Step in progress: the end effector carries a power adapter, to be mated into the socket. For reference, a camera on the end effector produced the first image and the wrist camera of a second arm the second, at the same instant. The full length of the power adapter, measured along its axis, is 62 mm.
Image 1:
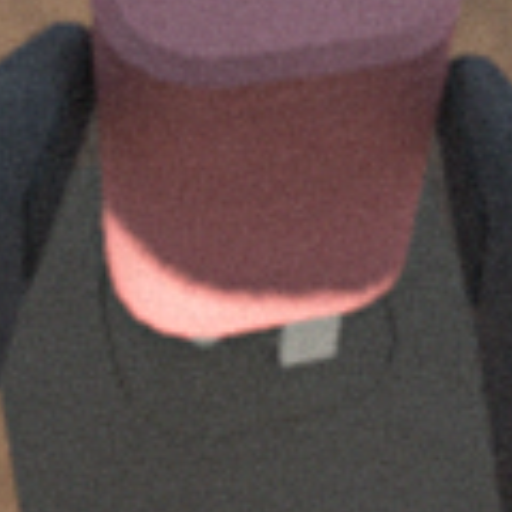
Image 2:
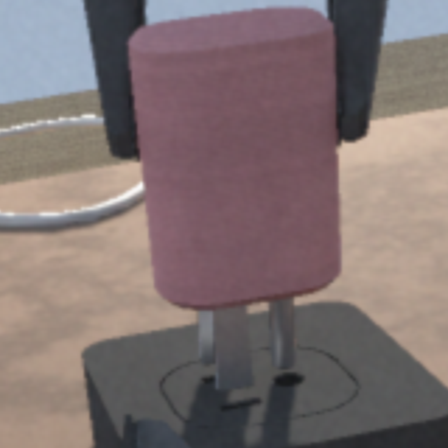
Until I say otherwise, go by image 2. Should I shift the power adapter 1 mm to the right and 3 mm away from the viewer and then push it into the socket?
No. That move goes the wrong way. Shift the power adapter 1 mm to the right and 3 mm toward the viewer. Then guide it straight in.
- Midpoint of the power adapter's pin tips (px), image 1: (253, 319)
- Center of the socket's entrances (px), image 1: (248, 308)
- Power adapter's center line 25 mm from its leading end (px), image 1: (262, 201)
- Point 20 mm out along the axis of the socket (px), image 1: (255, 217)
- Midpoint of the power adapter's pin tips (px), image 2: (253, 370)
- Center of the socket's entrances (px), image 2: (257, 385)
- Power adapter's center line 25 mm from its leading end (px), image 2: (244, 240)
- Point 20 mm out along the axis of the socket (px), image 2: (250, 281)
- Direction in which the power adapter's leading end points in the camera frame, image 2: [0.10, 0.89, 0.45]
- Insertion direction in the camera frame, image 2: [0.09, 0.89, 0.45]
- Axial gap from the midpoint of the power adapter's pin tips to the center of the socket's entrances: 2 mm
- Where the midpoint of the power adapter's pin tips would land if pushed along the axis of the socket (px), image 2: (254, 379)
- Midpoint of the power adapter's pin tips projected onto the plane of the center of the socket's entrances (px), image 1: (252, 327)
